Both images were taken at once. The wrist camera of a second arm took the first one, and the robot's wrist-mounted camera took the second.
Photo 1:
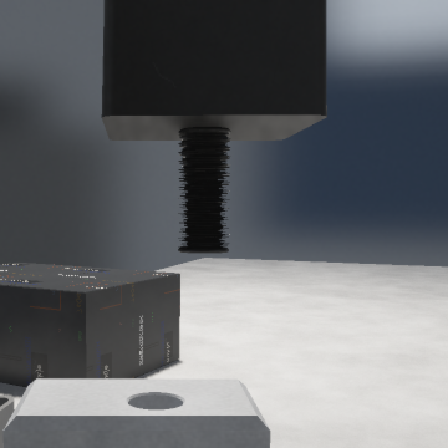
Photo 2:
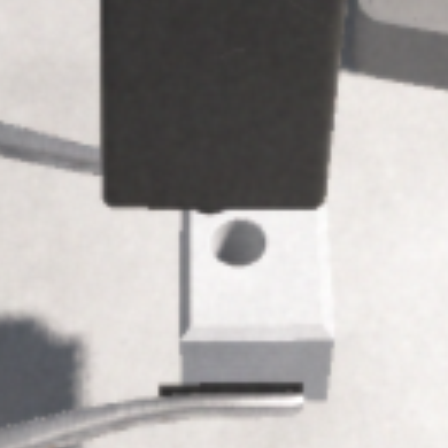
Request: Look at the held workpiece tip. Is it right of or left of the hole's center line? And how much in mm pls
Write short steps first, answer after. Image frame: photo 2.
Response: Tip at (209, 193), hole at (237, 241)
Gap along the axis ≈ 24.7 mm
Pushed straight in, it lands at (211, 279)
Its miss has a component of 26.1 px left
Scale that way ≈ 6.26 px/mm
Offset = 26.1 / 6.26 = 4.2 mm
So: 4.2 mm left

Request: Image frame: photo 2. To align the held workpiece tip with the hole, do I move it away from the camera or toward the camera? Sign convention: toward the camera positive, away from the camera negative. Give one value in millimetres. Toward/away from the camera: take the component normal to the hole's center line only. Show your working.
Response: Photo 2: tip at (209, 193), hole at (237, 241)
Photo 1: tip at (203, 252), hole at (155, 400)
Let g be the gap along the axis, d the offset away from photo 2's camera, and s the offset to the right in photo 2
s ≈ -4.2 mm
In photo 2 it looks 6.9 mm out along the axis: 0.53 g + 0.85 d + 0.01 s = 6.9
In photo 1 it looks 22.3 mm out along the axis: 0.95 g - 0.01 d + 0.3 s = 22.3
Solving: g = 24.7 mm, d = -7.2 mm
So: -7.2

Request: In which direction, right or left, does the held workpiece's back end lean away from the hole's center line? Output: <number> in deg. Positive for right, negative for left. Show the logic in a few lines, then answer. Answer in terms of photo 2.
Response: Tip at (209, 193)
30 mm back along its center line: (215, 63)
If it were straight, that would be at (207, 63)
The difference has a component of 8.6 px right
At about 7.8 px/mm, that's 8.6 / 7.8 = 1.1 mm
Its back end leans asin(1.1 / 30) = 2° that way, so its tip points left
So: 2
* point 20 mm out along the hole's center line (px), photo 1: (156, 279)
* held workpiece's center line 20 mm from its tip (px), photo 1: (204, 116)
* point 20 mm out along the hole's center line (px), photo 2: (237, 171)
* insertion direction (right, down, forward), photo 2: [0.00, 0.58, 0.82]
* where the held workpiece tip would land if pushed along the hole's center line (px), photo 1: (201, 408)

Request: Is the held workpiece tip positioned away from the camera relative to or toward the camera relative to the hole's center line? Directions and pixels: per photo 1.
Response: toward

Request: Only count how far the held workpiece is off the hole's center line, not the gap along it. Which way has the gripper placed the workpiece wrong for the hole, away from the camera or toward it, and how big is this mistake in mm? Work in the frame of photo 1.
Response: Toward the camera, 3.8 mm.
